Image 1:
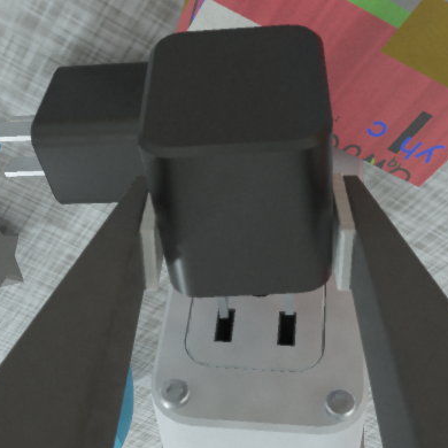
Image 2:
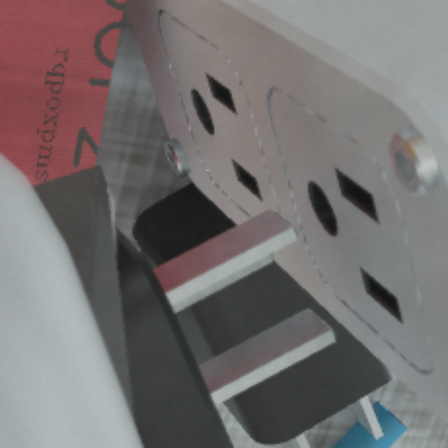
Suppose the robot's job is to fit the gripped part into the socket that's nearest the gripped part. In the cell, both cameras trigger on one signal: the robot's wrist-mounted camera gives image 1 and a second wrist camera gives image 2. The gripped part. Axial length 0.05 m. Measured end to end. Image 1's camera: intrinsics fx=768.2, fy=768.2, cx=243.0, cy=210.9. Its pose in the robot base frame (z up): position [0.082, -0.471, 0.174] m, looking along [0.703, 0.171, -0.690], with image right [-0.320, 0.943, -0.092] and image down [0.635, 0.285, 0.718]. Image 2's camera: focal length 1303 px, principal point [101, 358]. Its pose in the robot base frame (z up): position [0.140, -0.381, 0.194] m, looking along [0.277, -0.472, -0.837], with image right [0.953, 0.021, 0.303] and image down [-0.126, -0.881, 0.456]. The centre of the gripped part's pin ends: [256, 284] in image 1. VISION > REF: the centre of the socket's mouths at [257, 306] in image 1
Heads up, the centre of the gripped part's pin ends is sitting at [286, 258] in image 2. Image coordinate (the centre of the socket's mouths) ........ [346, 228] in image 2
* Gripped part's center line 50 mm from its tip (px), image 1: [234, 81]
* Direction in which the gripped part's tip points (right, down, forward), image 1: [0.08, 0.70, 0.71]
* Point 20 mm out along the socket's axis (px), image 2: [182, 306]
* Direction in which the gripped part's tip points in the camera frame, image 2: [0.88, -0.46, 0.07]
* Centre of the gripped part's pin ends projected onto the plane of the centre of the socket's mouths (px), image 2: [347, 229]
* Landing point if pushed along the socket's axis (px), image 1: [257, 306]

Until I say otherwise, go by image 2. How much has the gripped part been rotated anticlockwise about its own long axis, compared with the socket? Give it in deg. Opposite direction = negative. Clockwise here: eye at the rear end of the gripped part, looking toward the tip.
+5

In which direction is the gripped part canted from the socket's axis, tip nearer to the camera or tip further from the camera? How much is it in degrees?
Nearer, 2°

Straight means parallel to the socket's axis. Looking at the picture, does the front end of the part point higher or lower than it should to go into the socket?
higher

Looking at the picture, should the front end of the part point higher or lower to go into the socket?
lower

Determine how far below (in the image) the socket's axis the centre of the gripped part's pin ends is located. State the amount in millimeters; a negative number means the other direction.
0
